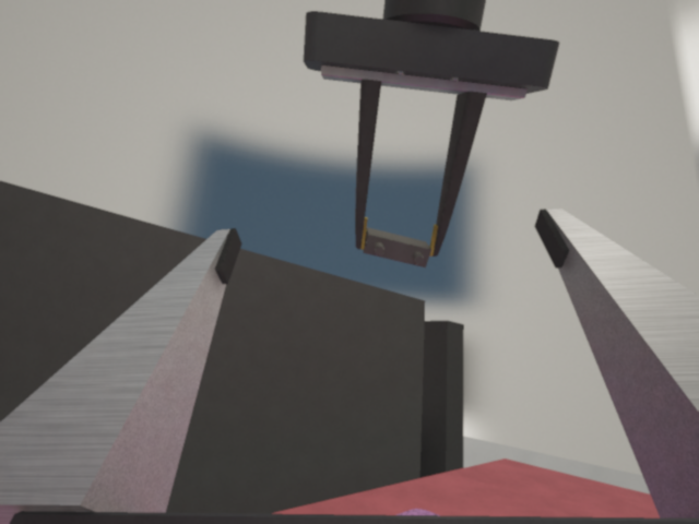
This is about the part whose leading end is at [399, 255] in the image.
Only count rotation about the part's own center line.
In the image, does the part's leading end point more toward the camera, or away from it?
toward
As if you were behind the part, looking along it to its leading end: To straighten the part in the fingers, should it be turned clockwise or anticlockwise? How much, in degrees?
8° clockwise
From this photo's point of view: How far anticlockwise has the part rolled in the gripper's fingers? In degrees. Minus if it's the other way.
-8
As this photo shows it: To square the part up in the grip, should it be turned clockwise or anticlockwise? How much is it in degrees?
8° anticlockwise
